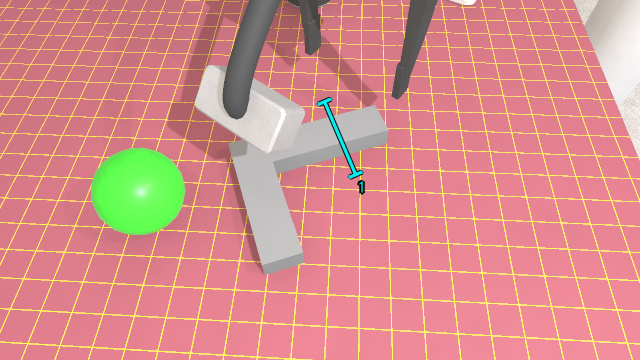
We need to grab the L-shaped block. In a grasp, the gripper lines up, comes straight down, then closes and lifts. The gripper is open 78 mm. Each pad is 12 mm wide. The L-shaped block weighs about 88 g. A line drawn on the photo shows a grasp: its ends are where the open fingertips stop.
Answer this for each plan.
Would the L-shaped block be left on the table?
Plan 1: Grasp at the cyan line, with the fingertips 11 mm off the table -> No.
